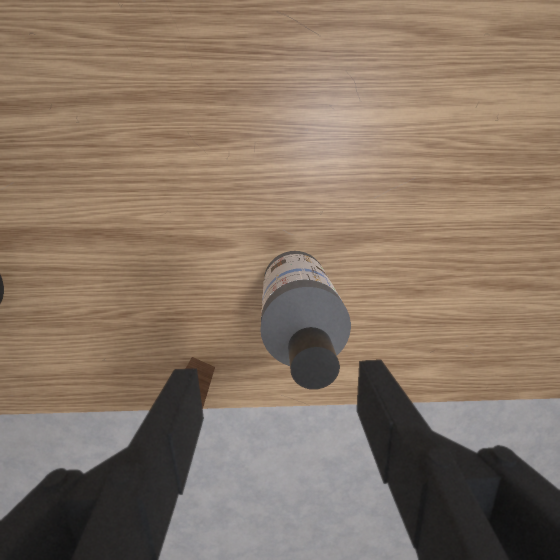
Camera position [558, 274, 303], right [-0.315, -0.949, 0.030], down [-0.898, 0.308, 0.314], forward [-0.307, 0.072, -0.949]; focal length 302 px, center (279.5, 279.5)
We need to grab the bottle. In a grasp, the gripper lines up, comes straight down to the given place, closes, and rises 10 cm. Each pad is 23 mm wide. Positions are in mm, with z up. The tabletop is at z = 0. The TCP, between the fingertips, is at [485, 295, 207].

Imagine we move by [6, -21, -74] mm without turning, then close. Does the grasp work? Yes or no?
No

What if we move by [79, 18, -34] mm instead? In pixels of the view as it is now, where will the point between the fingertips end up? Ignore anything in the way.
[174, 197]

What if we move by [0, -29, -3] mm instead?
[350, 364]
